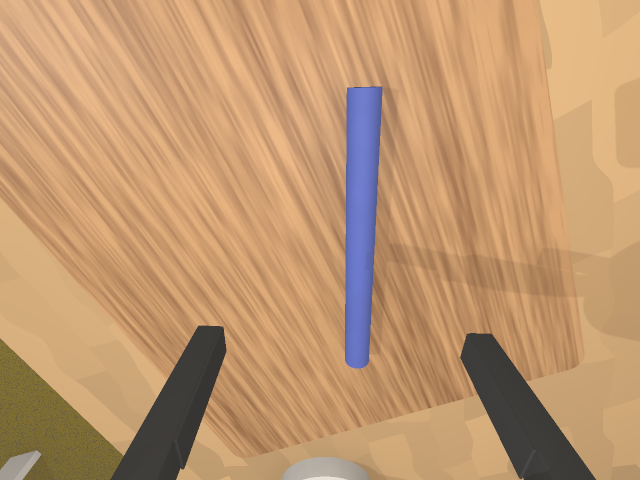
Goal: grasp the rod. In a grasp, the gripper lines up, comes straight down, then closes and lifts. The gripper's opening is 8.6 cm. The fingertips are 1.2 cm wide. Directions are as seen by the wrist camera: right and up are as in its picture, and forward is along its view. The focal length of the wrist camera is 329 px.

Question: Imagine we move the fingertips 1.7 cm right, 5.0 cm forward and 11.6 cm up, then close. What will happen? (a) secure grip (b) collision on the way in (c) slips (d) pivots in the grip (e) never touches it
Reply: a
